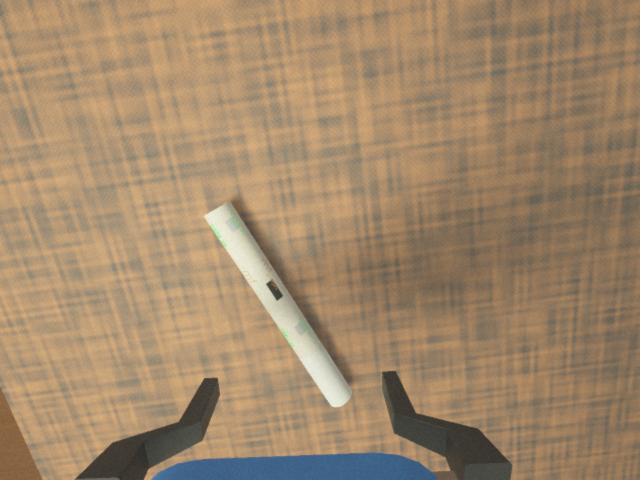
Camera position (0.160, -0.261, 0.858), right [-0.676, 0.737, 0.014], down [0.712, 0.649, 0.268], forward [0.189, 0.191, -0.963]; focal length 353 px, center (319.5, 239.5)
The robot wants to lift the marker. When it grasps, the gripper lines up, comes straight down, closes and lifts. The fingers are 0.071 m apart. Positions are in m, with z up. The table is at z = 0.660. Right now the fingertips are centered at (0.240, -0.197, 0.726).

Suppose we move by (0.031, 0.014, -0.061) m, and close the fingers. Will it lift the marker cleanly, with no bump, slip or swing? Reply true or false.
true
